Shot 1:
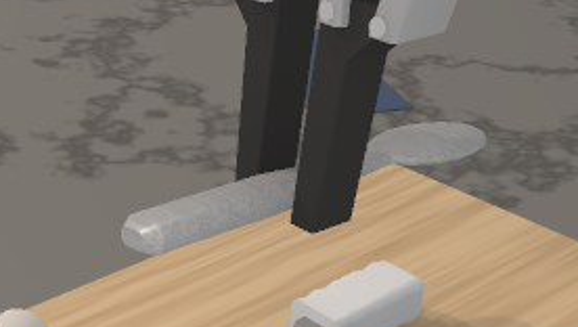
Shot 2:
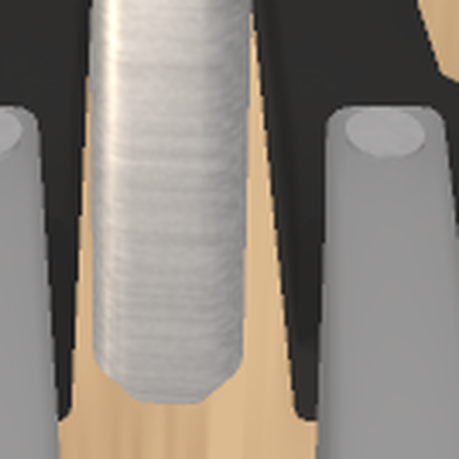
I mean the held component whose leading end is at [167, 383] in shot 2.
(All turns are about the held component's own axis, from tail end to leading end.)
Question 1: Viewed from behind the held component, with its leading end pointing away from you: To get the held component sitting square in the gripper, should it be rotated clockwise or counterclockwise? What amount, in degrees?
counterclockwise, 4°
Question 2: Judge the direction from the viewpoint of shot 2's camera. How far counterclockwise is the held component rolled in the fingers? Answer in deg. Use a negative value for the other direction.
-4
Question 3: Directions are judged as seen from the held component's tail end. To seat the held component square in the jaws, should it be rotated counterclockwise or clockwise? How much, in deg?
counterclockwise, 4°
